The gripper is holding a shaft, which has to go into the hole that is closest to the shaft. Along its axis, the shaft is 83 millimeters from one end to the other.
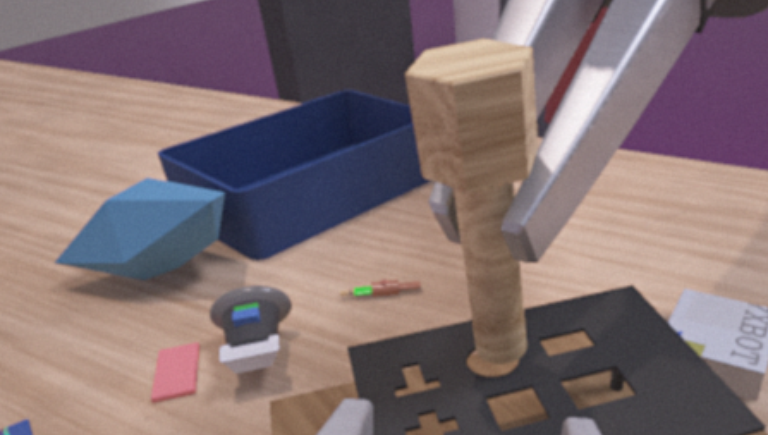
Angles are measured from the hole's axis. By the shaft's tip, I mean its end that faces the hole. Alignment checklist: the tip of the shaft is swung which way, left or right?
right

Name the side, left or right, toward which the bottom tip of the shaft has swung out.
right

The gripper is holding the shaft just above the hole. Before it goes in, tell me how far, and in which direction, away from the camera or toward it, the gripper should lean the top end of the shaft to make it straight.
3 degrees, away from the camera

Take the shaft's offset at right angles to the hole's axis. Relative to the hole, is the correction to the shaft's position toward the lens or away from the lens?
Away from the lens

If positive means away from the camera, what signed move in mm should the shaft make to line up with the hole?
+1 mm

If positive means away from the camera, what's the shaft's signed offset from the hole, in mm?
-1 mm

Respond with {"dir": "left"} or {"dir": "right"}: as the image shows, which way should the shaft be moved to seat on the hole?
{"dir": "left"}

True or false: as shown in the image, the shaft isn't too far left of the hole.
True

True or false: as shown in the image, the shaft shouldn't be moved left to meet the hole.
False
